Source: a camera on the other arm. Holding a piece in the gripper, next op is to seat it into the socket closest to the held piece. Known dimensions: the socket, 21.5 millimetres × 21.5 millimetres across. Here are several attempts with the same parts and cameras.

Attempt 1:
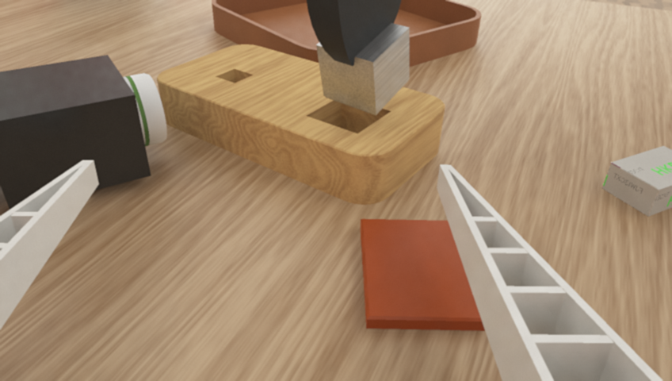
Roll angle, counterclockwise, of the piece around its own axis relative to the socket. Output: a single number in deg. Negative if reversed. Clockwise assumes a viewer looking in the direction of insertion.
0
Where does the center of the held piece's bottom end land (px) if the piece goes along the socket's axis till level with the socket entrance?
x=365, y=117

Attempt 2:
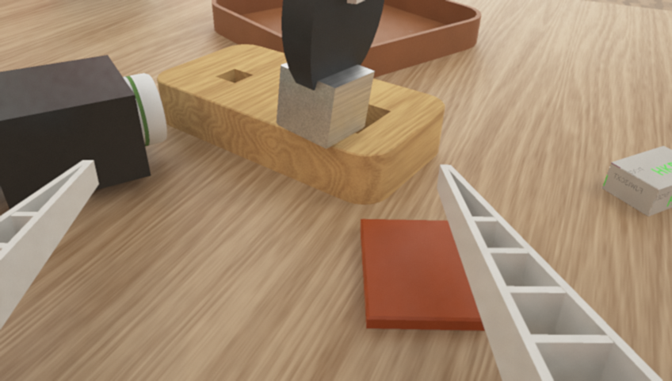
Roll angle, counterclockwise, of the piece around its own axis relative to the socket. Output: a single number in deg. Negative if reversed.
-1
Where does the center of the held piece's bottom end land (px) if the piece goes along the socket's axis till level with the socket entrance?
x=320, y=131

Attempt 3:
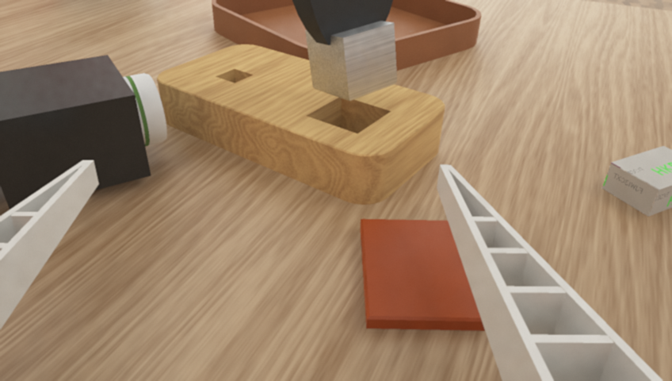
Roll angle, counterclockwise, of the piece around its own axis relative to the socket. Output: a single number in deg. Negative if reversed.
-17
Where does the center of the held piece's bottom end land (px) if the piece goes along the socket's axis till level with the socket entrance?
x=353, y=111
